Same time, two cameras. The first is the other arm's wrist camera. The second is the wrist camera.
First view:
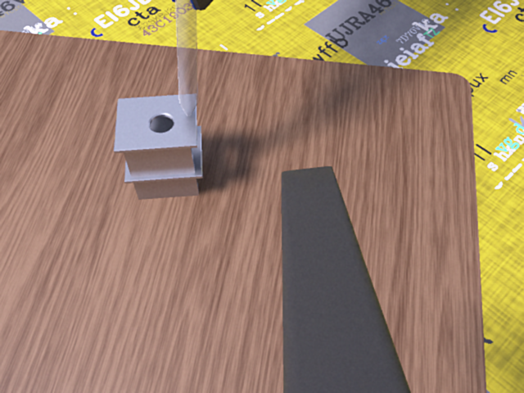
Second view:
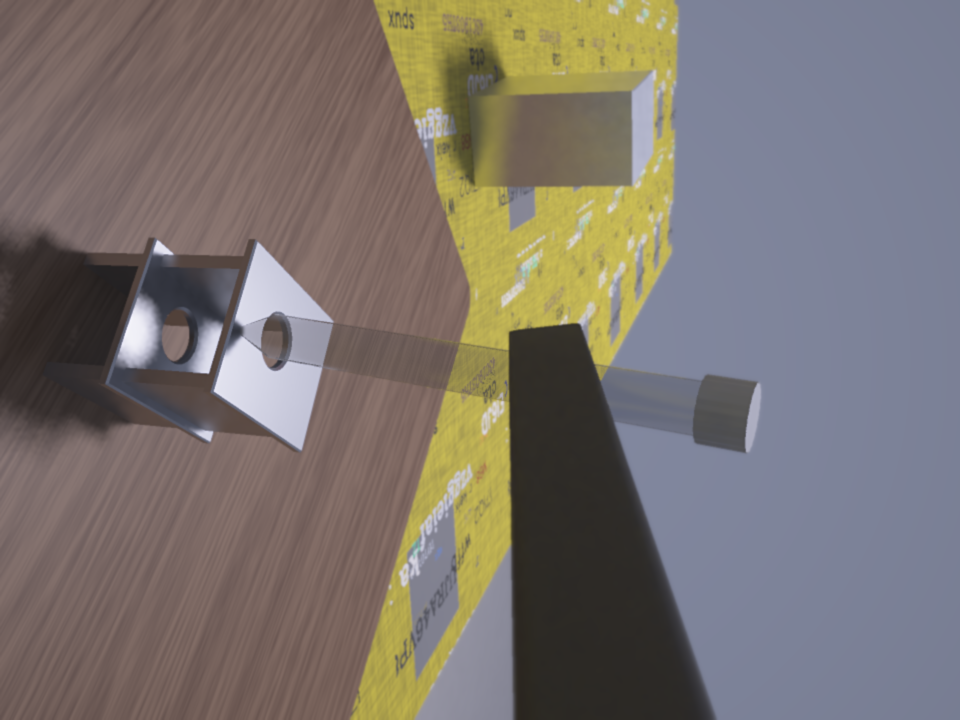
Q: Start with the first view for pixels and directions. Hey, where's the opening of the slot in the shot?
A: (161, 122)
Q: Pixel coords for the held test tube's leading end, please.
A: (188, 114)
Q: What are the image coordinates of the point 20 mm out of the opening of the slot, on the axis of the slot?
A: (154, 93)
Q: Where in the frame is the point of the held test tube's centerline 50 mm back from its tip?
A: (186, 22)
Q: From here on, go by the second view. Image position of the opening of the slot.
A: (277, 341)
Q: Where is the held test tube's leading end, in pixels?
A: (243, 330)
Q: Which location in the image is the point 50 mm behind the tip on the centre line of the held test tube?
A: (468, 369)
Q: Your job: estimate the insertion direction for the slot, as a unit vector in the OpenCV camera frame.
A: [-0.95, -0.06, 0.30]
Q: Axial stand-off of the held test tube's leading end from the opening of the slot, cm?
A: 0.03 cm
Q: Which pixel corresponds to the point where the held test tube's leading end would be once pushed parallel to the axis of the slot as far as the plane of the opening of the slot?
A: (242, 330)
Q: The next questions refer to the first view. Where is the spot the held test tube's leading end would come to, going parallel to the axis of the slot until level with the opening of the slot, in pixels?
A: (188, 115)
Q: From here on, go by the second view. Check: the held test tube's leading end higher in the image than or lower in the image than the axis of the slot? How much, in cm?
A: higher, 0.17 cm
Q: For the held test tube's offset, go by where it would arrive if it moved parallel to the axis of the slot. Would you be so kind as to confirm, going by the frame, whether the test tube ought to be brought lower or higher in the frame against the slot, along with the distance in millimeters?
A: Lower, 1.7 mm
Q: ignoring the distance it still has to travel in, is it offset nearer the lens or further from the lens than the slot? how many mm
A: nearer the lens, 13.3 mm
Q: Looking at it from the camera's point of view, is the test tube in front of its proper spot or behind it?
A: front
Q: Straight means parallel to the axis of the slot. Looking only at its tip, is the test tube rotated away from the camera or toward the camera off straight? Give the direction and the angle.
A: Away from the camera, 8.2°
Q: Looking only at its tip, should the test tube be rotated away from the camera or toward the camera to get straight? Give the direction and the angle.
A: Toward the camera, 8.2°
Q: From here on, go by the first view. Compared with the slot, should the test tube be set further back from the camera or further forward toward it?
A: Further forward
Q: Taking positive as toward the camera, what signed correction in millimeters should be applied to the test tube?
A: +1.5 mm
